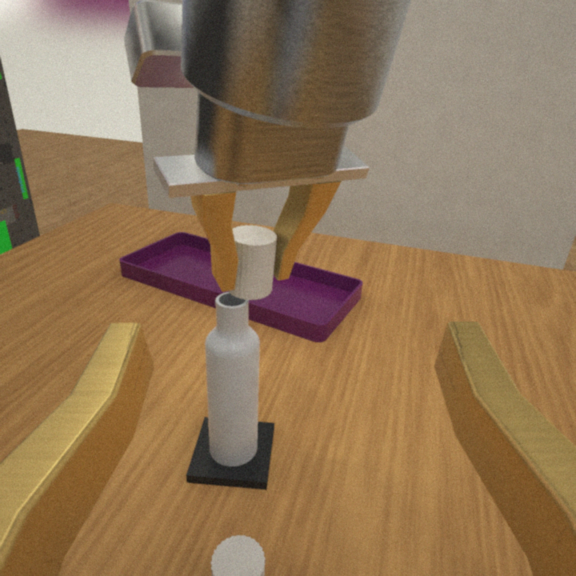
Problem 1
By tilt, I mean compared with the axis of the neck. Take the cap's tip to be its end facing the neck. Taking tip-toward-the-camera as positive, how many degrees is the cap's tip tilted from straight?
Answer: -2.7 degrees

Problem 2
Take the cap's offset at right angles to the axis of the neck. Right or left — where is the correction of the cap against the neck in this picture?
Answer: Left

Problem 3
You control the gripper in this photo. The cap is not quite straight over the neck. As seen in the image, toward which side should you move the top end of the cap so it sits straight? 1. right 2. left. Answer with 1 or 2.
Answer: 2

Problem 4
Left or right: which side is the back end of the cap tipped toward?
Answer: Right

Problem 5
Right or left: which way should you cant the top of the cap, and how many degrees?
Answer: Left, 2.7 degrees

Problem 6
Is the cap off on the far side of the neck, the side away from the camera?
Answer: Yes
